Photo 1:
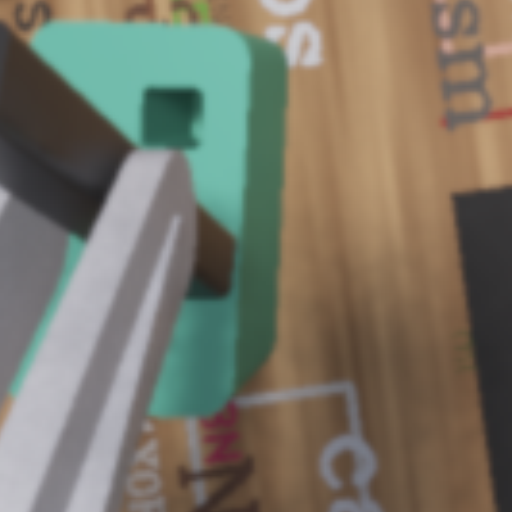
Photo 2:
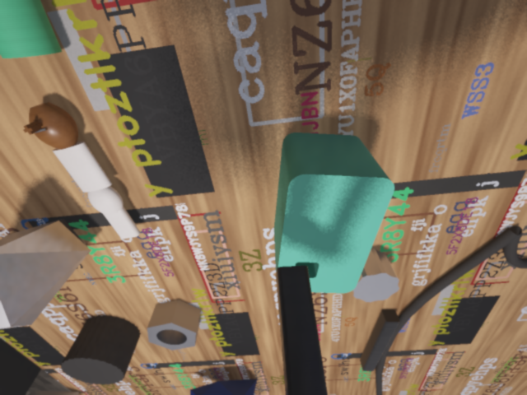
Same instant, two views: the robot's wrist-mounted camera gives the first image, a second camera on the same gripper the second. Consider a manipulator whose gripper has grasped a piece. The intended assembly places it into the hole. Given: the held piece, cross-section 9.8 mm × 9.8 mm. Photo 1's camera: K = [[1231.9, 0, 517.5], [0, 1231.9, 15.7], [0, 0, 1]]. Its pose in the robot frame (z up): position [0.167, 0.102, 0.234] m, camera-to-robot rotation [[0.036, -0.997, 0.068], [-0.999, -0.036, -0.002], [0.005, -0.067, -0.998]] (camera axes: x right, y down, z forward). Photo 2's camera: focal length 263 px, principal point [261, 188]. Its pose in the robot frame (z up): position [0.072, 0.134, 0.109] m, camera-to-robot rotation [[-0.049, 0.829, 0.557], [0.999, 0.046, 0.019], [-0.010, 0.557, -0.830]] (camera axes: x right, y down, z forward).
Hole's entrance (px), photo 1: [172, 117]
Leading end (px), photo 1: [201, 265]
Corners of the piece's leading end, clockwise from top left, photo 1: [172, 232], [237, 232], [230, 299], [163, 299]
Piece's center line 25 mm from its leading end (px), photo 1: [142, 220]
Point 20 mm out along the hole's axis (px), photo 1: [133, 119]
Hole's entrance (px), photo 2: [306, 270]
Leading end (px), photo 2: [291, 271]
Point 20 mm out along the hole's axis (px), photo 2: [313, 315]
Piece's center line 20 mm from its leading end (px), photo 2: [299, 342]
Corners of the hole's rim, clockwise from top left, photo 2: [295, 261], [319, 262], [315, 278], [292, 277]
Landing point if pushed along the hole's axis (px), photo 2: [287, 233]
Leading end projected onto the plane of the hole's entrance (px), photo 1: [228, 250]
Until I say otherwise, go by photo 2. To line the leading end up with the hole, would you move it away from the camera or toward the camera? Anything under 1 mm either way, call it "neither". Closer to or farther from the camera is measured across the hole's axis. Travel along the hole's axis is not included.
Away
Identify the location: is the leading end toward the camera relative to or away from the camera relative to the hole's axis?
Toward
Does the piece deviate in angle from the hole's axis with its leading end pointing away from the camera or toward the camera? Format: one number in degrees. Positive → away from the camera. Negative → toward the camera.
-21
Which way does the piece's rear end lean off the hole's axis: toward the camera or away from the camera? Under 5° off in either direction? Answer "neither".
Away
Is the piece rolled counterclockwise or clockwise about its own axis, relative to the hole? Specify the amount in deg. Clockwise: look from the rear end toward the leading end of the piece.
2° counterclockwise
